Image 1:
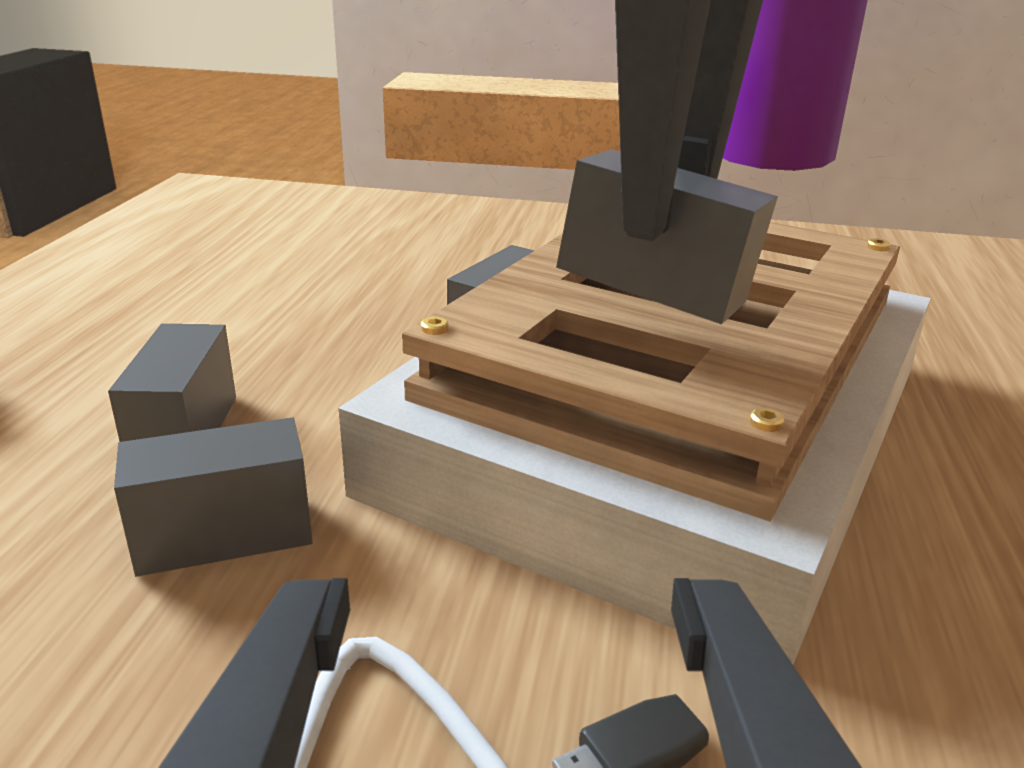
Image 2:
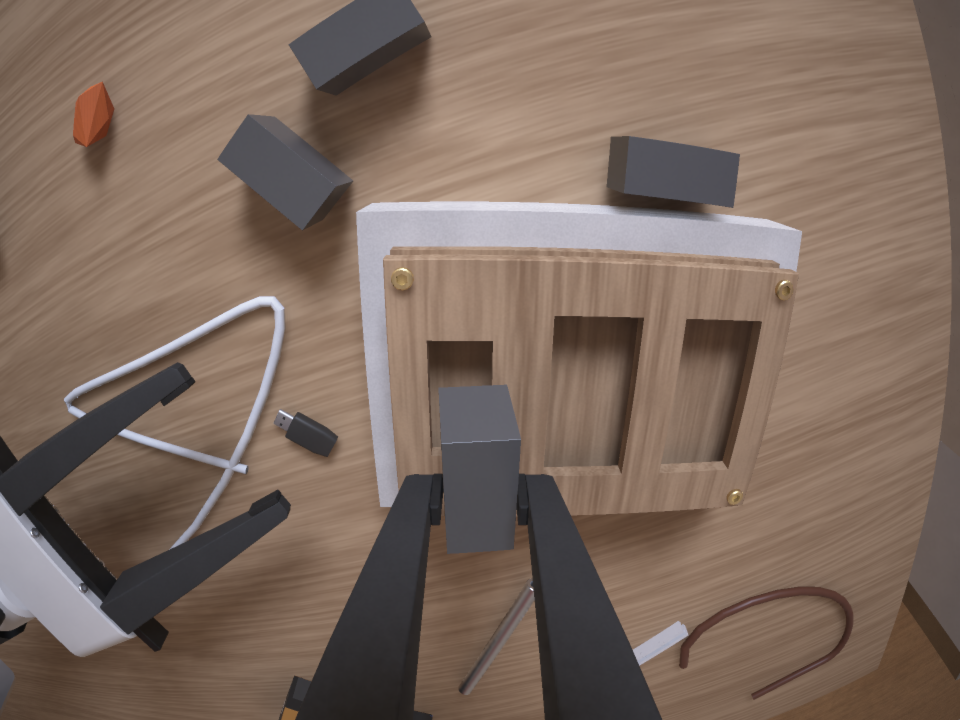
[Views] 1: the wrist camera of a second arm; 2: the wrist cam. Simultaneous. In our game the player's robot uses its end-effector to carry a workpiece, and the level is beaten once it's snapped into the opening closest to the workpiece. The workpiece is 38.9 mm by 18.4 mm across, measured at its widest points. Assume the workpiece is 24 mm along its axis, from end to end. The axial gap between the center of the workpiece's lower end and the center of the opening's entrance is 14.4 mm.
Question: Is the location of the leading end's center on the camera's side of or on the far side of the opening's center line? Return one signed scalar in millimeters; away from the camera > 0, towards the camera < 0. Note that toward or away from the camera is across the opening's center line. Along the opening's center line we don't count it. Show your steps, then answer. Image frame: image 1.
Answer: Image 1: leading end at [651, 284], opening at [613, 343]
Image 2: leading end at [473, 443], opening at [460, 401]
Let g be the gap along the axis, d the offset away from image 1's camera, and s the offset to the right in image 1
s ≈ 7.0 mm
In image 1 it looks 13.6 mm out along the axis: 0.9 g + 0.44 d - 0.01 s = 13.6
In image 2 it looks 4.5 mm across the axis (right is positive): 0.9 d + 0.43 s = 4.5
Solving: g = 14.4 mm, d = 1.7 mm
=> 1.7
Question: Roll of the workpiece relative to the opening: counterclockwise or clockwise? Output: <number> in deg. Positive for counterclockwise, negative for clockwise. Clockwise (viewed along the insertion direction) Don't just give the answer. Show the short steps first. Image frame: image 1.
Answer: Across its leading end, its midline runs from [573, 258] to [734, 312]
Matched to the opening, that would run from [573, 258] to [734, 313]
So it's rolled about 0°
=> 0
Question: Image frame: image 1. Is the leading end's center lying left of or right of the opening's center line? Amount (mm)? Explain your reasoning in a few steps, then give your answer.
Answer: Leading end at [651, 284], opening at [613, 343]
Gap along the axis ≈ 14.4 mm
Pushed straight in, it lands at [644, 342]
Its miss has a component of 30.8 px right
Scale that way ≈ 4.38 px/mm
Offset = 30.8 / 4.38 = 7.0 mm
=> Right, 7.0 mm
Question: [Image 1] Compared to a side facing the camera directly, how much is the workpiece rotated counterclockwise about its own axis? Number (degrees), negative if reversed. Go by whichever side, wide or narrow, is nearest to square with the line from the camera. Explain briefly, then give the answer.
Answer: Across its leading end, its midline runs from [573, 258] to [734, 312]
Square to the camera, that would run from [566, 265] to [738, 304]
So it's rolled about 17° clockwise
=> -17
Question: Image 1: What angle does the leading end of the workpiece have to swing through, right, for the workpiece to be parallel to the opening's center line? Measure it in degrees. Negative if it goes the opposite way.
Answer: 7
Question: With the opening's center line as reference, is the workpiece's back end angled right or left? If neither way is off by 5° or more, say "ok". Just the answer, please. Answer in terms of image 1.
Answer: Right
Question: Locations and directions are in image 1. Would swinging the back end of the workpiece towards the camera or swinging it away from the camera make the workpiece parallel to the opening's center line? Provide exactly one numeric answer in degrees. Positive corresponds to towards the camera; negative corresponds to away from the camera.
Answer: 3
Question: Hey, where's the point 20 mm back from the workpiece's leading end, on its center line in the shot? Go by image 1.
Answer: [672, 197]
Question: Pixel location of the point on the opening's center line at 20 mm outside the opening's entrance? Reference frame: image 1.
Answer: [621, 261]
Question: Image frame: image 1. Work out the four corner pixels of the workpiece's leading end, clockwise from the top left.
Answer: [555, 267], [590, 250], [746, 301], [721, 324]
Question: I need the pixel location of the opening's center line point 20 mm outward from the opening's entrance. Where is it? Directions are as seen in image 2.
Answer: [457, 435]
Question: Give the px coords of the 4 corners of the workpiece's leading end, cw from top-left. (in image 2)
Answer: [438, 387], [507, 384], [502, 491], [443, 494]
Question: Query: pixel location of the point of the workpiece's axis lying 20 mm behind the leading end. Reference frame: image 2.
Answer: [479, 491]
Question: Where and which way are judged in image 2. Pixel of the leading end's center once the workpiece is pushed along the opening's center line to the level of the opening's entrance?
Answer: [473, 419]
